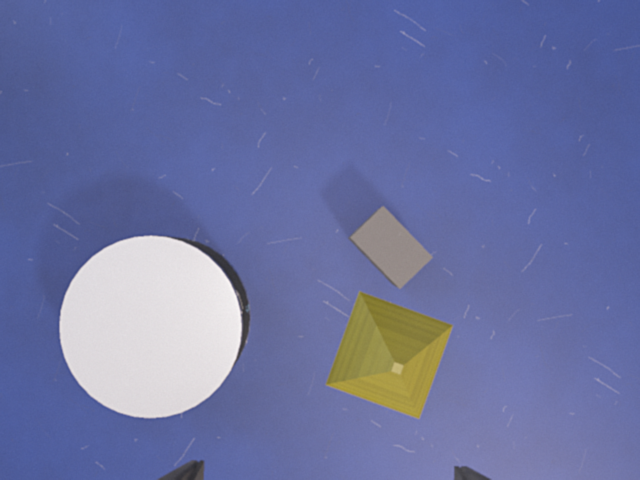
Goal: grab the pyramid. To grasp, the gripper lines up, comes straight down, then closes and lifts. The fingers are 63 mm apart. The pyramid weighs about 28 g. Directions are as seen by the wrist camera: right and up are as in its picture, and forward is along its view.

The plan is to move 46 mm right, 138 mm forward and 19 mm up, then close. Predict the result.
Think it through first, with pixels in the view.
Open fingertips: [352, 316] and [473, 318]
Their height above the table: 9 mm
Way in: clear.
The fingers overlap it by 5 mm from their tips.
They meet a corner or a slope.
That's too steep for friction to hold.
Answer: It slips out of the fingers as they lift.

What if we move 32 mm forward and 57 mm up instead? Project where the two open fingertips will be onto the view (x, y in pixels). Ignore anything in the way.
[226, 244] and [427, 248]

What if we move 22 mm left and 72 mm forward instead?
[189, 388] and [350, 391]
